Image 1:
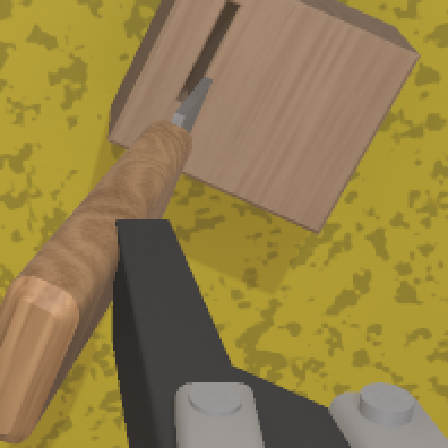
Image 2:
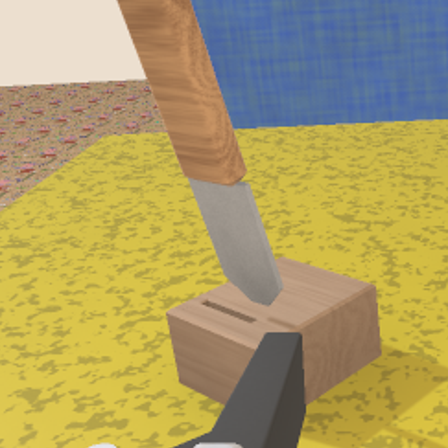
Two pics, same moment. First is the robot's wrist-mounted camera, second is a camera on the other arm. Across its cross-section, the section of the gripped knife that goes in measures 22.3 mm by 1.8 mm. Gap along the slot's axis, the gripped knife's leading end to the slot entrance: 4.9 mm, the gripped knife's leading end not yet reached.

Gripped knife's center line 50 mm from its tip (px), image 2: [207, 152]
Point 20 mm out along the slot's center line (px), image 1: [213, 81]
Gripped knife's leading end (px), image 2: [261, 303]
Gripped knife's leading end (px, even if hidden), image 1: [193, 120]
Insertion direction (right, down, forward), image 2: [0.05, 0.92, 0.40]
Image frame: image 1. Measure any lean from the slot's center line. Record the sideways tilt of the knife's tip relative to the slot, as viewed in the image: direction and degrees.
Right, 10°
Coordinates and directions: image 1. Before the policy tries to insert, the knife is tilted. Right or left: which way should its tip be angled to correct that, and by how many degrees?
Left, 10 degrees
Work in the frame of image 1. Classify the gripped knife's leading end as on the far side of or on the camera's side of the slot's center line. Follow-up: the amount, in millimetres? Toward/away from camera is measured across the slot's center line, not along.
Far side, 11.9 mm
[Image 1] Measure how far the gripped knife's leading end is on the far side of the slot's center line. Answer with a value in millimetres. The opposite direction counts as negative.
11.9
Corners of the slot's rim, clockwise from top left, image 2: [201, 302], [208, 299], [257, 318], [250, 322]
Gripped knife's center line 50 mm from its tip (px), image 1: [146, 185]
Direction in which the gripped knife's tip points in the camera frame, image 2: [0.18, 0.82, 0.54]
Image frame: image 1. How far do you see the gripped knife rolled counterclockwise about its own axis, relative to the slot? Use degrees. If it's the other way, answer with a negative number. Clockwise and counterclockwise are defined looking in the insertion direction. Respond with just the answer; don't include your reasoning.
4
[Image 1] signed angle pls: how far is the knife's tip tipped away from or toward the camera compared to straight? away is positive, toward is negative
+7°
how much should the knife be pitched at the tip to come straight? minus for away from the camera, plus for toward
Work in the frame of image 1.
+7°
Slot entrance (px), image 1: [207, 54]
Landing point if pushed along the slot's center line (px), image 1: [192, 113]
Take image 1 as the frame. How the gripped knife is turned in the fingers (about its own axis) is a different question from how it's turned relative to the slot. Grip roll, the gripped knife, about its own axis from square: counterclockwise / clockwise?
Clockwise
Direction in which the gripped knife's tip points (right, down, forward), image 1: [0.30, -0.20, 0.93]
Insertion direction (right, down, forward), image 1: [0.11, -0.29, 0.95]
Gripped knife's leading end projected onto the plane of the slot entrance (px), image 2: [263, 317]
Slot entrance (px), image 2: [228, 310]
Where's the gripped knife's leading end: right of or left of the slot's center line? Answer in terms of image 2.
Right
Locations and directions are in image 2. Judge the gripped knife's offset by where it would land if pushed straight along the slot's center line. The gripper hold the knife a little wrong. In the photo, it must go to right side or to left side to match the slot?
Left side
